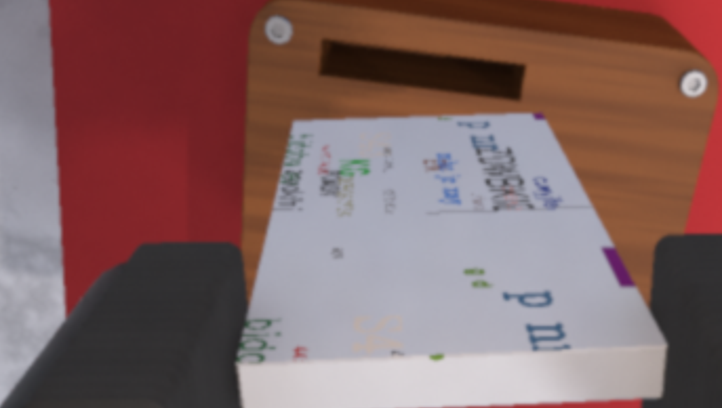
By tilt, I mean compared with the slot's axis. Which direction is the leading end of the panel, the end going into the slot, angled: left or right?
left
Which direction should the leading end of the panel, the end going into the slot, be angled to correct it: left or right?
right
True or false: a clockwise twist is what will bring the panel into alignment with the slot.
True
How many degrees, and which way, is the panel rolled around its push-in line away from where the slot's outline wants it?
8° counterclockwise.
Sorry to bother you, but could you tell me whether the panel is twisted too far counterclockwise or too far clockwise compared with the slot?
Counterclockwise
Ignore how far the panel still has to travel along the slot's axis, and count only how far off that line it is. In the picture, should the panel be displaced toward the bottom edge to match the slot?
Yes
